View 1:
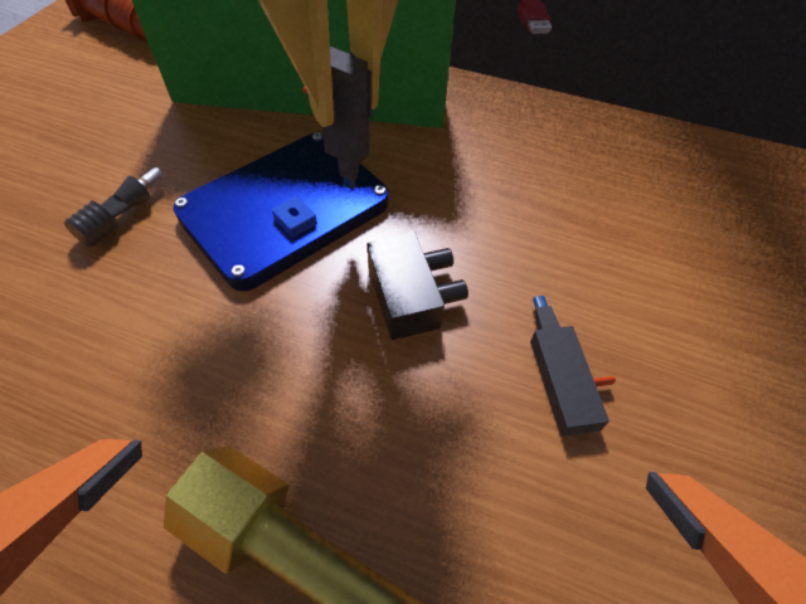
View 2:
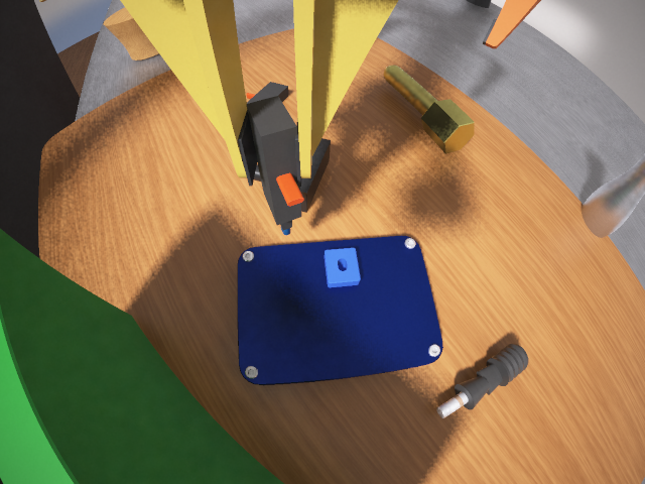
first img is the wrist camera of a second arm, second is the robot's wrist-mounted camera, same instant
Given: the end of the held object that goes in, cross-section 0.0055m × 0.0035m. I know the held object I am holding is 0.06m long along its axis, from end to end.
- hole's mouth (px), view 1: [293, 211]
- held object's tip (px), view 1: [349, 185]
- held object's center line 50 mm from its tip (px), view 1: [342, 85]
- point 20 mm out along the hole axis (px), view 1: [286, 178]
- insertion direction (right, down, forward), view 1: [-0.02, 0.56, 0.83]
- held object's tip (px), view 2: [285, 230]
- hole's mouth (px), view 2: [342, 264]
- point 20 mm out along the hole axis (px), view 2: [347, 243]
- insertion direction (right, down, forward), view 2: [-0.04, 0.47, 0.88]
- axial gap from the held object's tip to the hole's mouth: 11.6 mm
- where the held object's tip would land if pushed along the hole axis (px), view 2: [287, 242]
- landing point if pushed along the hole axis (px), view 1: [351, 204]
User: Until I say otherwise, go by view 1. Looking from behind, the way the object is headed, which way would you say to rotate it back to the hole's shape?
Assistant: Clockwise.
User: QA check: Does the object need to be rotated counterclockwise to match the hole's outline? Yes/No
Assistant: No
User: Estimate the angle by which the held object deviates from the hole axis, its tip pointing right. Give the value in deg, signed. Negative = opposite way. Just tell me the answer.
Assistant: -0.9
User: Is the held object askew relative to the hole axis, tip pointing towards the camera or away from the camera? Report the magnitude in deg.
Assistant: away, 0.8°
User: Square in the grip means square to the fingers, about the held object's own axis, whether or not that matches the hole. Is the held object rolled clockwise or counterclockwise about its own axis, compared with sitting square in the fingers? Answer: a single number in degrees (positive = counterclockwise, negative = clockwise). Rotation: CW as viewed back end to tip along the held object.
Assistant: +24.3
